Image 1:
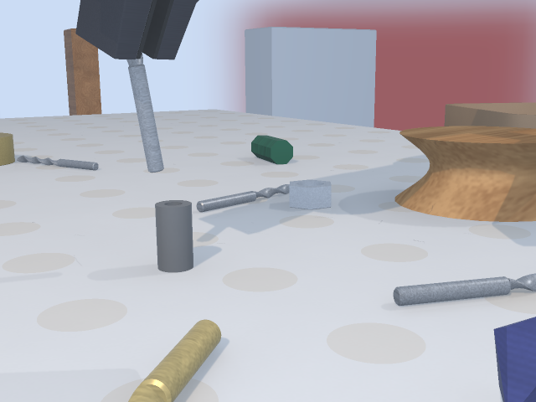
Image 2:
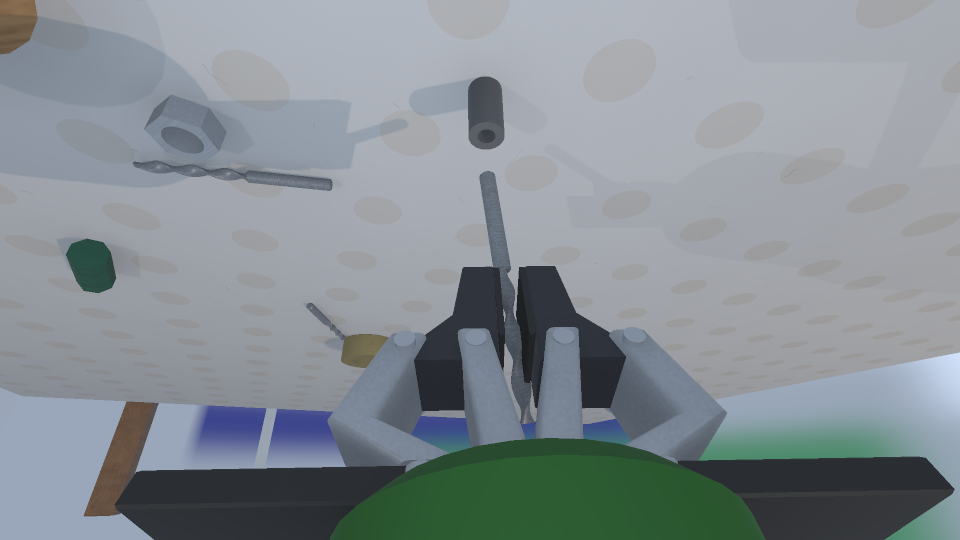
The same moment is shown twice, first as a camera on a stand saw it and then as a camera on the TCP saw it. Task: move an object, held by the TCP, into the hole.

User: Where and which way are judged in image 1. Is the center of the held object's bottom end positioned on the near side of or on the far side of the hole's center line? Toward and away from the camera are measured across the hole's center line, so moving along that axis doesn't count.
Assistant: Far side
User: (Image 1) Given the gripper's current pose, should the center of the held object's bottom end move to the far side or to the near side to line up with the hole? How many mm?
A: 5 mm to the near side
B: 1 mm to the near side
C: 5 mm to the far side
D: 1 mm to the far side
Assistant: A
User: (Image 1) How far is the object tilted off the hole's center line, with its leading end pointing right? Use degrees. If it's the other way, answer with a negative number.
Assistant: 8
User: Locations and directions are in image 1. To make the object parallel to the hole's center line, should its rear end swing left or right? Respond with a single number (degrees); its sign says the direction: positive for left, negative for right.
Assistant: -8
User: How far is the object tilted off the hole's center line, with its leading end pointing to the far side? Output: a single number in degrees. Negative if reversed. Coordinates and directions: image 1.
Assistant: 1
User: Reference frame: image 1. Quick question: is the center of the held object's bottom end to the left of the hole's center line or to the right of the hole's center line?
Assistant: Left
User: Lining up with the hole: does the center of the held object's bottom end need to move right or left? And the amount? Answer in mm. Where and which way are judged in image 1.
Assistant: Right, 5 mm
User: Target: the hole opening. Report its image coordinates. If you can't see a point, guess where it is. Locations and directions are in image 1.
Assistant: (173, 203)
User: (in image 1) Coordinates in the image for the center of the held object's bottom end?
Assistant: (156, 171)
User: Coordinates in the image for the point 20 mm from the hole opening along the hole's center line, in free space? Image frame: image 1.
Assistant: (171, 141)
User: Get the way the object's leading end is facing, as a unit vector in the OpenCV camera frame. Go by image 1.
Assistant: [0.14, 0.96, 0.25]
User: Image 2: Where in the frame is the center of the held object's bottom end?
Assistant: (486, 175)
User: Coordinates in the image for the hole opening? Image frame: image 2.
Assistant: (486, 136)
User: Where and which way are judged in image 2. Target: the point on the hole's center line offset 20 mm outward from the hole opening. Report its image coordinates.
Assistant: (488, 186)
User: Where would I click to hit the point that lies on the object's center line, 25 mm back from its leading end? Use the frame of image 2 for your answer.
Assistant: (498, 244)
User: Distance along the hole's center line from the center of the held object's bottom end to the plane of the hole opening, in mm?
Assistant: 10 mm
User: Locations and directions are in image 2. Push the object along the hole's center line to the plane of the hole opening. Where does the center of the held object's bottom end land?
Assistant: (486, 151)
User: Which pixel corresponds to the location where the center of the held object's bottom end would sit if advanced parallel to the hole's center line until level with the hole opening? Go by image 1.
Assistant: (157, 201)
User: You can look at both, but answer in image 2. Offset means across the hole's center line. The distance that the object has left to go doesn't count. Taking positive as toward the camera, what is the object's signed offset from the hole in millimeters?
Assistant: -7 mm
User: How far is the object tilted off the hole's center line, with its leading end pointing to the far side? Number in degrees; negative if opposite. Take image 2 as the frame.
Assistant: -5
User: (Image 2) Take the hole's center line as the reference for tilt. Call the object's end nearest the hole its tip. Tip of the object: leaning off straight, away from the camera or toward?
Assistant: Toward
